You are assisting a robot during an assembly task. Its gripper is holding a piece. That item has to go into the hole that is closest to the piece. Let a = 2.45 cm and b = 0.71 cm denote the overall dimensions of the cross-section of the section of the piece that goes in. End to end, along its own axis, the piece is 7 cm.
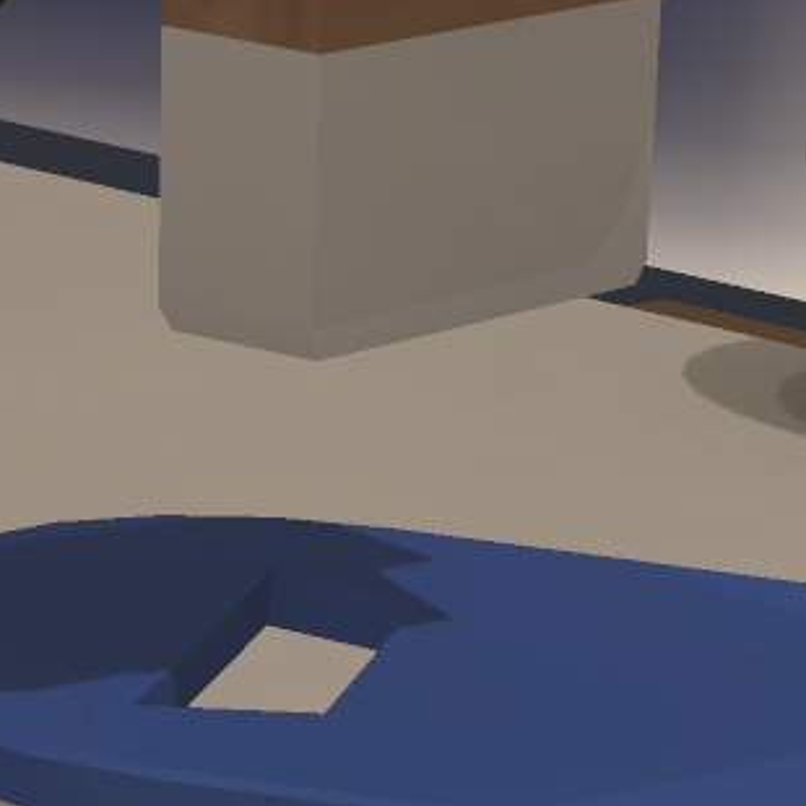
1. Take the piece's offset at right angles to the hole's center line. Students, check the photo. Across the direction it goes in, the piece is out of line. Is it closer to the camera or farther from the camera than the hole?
Closer
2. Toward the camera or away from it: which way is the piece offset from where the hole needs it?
Toward
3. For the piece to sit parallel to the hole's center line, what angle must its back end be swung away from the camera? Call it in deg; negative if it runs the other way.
6.7
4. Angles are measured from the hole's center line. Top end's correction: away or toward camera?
away
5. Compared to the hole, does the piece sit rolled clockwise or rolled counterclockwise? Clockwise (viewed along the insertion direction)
clockwise
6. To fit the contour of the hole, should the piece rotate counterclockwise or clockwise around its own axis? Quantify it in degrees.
counterclockwise, 35.7°
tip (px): [428, 302]
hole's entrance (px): [289, 645]
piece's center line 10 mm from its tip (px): [436, 79]
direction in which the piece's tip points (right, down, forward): [-0.07, 0.92, 0.39]
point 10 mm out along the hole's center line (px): [306, 427]
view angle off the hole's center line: 74.8°
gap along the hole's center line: 16 mm
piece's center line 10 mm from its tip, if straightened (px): [447, 74]
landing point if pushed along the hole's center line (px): [398, 661]
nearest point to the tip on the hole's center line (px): [317, 286]
